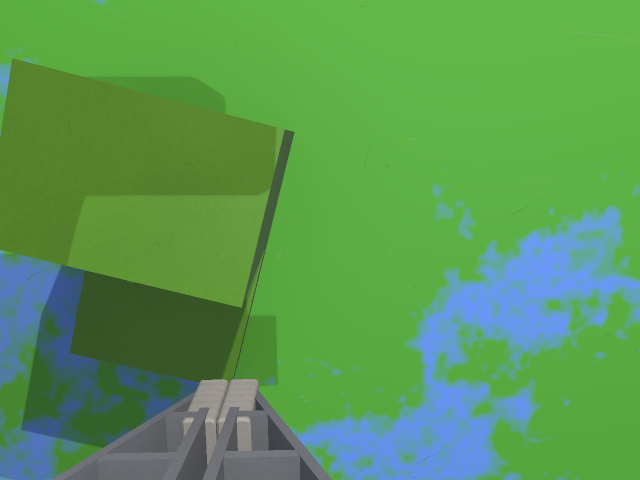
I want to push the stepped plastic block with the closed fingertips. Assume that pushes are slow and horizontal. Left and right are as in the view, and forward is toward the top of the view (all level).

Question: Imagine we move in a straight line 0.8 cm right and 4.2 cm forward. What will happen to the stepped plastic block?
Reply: It slides, and turns counterclockwise by about 20° (seen from above).

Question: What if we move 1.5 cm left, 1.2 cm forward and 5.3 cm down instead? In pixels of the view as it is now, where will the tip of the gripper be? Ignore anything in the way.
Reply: (205, 302)

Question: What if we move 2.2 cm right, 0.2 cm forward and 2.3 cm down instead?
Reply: (319, 365)

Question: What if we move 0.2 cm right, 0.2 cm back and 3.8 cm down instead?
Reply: (253, 360)
